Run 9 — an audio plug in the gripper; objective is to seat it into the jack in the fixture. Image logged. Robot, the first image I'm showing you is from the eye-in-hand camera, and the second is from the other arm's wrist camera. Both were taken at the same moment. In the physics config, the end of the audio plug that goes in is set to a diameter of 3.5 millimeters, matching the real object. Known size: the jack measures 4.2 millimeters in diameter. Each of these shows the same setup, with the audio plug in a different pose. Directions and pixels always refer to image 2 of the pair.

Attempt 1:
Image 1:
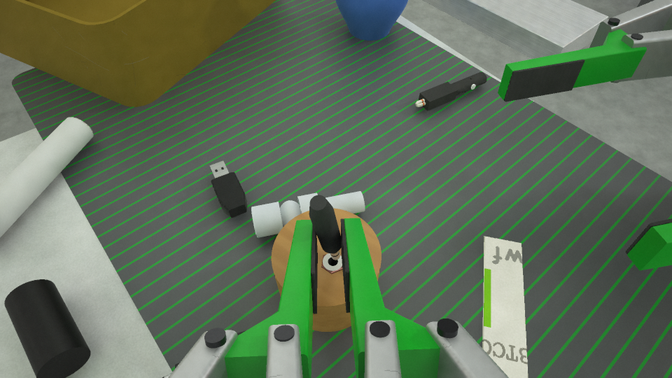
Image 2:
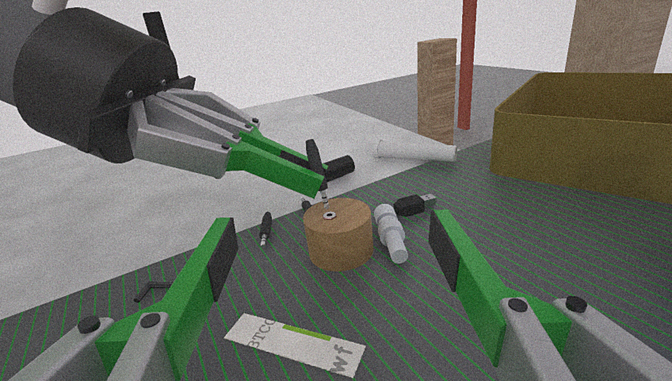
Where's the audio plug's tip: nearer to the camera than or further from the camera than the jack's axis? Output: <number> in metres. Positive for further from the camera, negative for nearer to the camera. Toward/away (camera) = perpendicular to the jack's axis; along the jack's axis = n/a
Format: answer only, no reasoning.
-0.0010
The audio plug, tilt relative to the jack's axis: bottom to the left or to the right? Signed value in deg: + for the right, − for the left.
6.2
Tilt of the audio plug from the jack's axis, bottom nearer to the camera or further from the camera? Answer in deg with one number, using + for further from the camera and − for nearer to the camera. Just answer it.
-8.2
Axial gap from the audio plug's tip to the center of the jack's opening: 0.0059 m

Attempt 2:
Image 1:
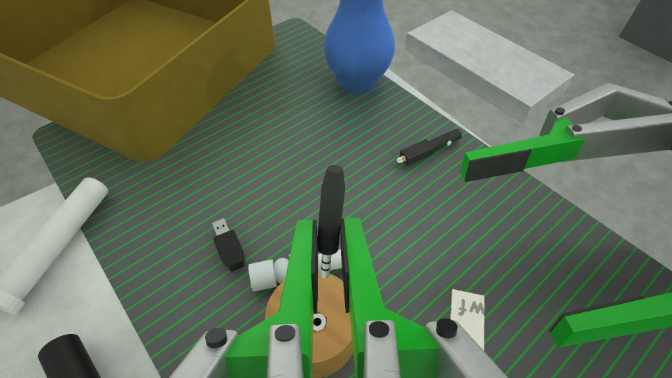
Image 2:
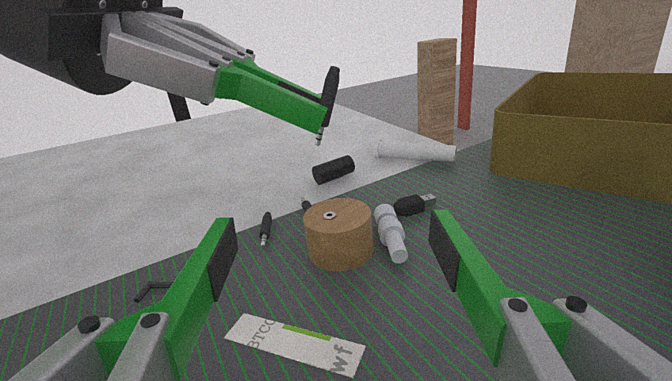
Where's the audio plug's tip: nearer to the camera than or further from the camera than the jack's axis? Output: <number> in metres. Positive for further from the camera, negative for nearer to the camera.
-0.0047
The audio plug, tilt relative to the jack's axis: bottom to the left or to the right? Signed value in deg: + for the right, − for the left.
-18.5
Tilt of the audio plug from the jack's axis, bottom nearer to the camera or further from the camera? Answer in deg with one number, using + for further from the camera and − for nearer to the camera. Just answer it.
10.7
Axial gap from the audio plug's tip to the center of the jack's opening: 0.0520 m

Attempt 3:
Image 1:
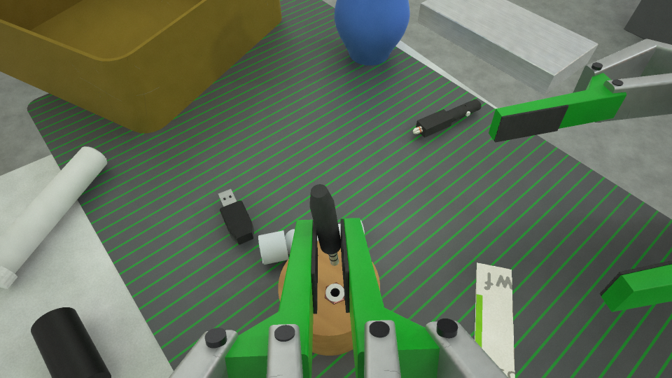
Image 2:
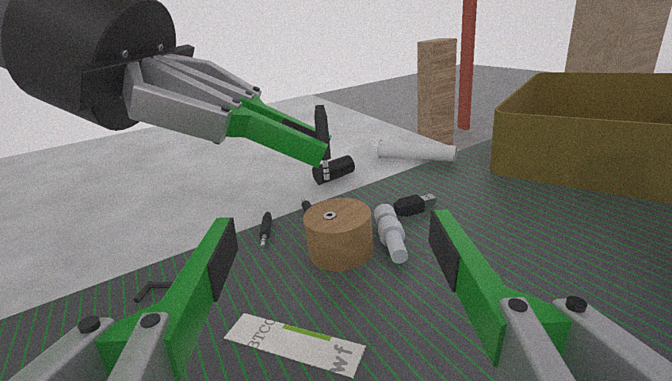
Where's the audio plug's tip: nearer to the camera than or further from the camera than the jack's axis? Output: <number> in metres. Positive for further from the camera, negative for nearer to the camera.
-0.0003
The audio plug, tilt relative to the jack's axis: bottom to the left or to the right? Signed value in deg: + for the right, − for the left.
-1.7
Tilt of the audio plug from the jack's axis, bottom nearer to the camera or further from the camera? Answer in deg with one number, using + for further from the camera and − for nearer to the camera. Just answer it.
-5.2
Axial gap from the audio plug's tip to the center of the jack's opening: 0.0265 m

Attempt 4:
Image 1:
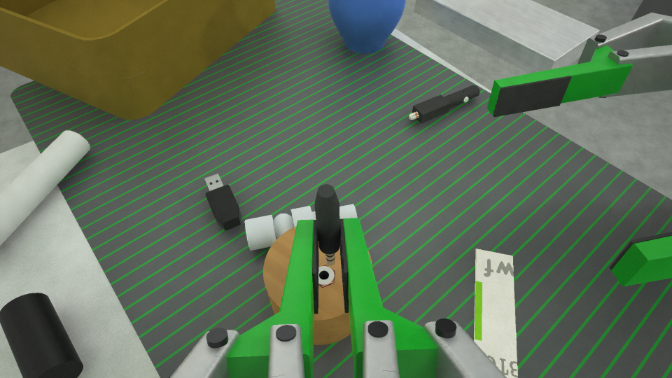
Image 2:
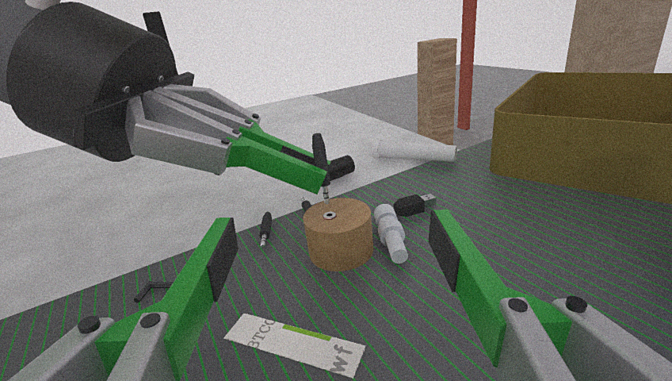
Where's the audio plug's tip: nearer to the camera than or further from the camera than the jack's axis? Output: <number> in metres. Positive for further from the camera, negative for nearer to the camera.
-0.0029
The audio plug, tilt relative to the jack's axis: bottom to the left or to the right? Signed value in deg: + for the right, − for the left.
0.9
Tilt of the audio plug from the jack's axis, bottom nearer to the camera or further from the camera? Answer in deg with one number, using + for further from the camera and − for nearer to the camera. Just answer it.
-1.1
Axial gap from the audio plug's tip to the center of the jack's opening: 0.0106 m

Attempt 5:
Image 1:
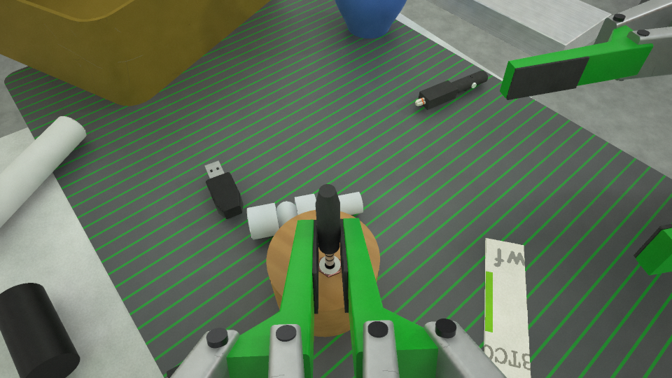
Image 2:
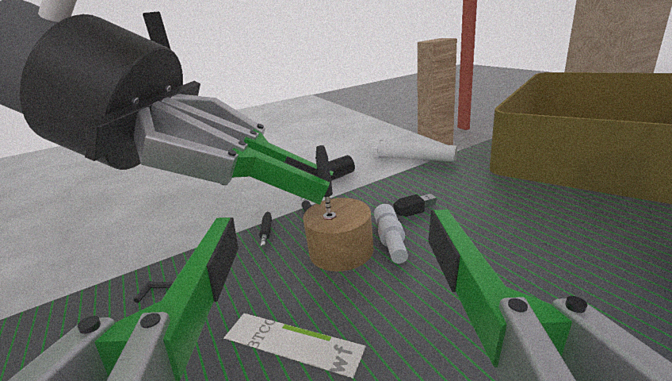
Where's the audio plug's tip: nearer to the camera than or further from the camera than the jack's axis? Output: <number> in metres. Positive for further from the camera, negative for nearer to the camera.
0.0000
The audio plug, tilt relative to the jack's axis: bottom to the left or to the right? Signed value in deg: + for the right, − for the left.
0.0
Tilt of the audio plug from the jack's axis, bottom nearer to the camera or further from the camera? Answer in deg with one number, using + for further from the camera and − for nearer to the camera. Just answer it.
0.0
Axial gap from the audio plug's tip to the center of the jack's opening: 0.0018 m
